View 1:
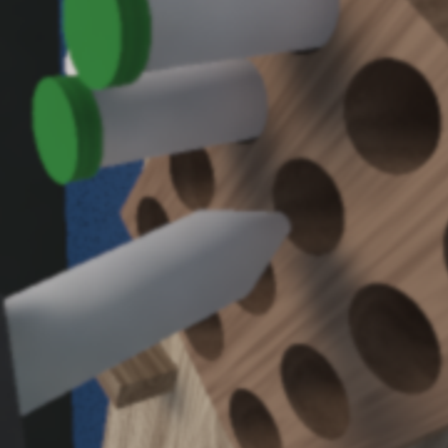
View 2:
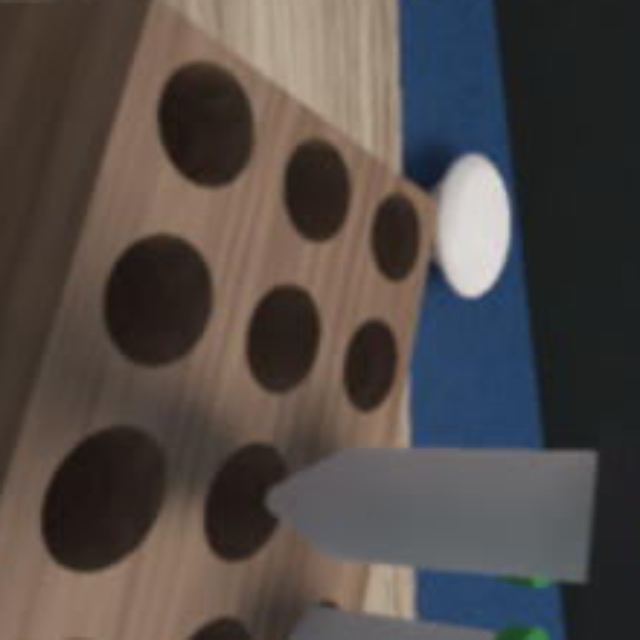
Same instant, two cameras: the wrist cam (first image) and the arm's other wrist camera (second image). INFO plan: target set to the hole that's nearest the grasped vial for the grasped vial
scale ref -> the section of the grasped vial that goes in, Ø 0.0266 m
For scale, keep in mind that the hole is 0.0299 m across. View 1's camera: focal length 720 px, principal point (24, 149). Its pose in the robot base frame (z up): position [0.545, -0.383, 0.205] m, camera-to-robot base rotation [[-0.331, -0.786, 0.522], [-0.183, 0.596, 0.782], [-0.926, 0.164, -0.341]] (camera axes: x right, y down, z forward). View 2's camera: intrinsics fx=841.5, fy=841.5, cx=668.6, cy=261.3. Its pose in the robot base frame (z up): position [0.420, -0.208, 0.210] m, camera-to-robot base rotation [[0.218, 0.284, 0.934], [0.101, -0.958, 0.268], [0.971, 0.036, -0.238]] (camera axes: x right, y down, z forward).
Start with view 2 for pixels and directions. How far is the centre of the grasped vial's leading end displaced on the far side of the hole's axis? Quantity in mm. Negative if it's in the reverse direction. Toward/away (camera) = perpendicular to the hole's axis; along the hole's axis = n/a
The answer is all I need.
-2.6

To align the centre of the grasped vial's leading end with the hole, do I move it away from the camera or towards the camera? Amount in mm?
2.6 mm away

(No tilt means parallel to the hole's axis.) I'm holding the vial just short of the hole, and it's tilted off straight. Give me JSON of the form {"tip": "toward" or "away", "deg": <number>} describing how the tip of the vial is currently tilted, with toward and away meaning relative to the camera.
{"tip": "away", "deg": 10}

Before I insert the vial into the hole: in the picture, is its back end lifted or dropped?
Lifted

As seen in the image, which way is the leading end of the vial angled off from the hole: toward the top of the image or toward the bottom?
bottom
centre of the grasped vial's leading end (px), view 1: (281, 223)
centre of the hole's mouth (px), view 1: (306, 206)
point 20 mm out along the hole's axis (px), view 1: (251, 219)
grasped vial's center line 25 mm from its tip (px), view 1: (216, 255)
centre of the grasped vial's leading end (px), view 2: (277, 498)
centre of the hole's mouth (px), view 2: (248, 501)
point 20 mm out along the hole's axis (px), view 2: (316, 509)
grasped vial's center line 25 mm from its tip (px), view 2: (355, 503)
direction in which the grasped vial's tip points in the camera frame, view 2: [-0.93, 0.06, 0.37]
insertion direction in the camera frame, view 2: [-0.97, -0.04, 0.24]
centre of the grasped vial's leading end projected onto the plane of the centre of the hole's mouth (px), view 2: (243, 494)
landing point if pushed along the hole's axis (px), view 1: (308, 216)

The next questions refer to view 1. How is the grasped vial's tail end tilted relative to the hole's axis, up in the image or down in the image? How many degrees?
10° down

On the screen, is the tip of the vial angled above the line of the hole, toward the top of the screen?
Yes

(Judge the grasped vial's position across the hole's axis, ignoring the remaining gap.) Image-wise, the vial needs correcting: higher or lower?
Higher

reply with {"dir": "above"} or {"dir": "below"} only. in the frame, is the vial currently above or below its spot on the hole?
{"dir": "below"}
